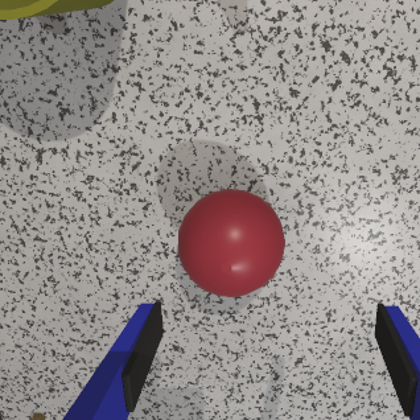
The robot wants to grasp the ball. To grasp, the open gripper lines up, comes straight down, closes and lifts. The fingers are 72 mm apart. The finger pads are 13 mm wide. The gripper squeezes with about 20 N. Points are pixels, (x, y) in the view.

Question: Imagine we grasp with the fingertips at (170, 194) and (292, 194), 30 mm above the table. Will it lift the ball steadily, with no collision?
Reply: No.
